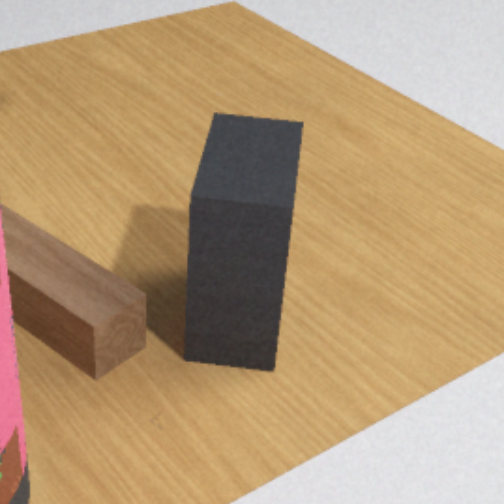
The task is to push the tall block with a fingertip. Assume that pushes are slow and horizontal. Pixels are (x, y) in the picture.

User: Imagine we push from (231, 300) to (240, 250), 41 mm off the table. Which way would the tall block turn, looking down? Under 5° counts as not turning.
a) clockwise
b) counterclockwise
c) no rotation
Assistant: c
